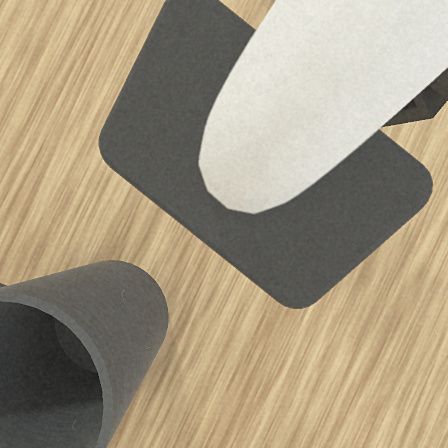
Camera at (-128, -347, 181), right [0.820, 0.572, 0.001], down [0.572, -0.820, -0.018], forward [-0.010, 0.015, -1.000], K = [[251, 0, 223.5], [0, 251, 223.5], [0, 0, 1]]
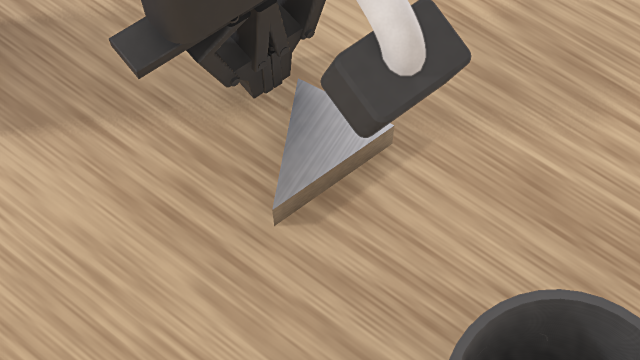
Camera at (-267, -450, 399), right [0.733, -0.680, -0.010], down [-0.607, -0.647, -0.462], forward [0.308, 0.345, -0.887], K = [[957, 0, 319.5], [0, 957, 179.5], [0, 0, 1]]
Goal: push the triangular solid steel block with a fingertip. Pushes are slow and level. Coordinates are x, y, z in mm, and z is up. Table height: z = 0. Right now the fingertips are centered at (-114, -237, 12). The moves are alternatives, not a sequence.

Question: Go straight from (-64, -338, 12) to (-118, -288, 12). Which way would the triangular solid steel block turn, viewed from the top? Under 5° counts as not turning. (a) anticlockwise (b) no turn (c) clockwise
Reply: a

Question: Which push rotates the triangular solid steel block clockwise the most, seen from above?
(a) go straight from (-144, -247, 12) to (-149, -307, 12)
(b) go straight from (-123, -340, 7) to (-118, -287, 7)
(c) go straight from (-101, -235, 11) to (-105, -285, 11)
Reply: (c)

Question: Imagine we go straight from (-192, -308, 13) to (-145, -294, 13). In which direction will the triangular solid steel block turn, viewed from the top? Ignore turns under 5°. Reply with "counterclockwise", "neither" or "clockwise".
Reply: neither

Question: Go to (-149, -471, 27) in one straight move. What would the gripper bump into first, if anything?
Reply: The triangular solid steel block

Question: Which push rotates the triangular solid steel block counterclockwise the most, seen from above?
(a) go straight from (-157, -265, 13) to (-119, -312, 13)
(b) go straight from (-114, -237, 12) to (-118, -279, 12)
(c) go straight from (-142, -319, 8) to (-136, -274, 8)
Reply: (a)
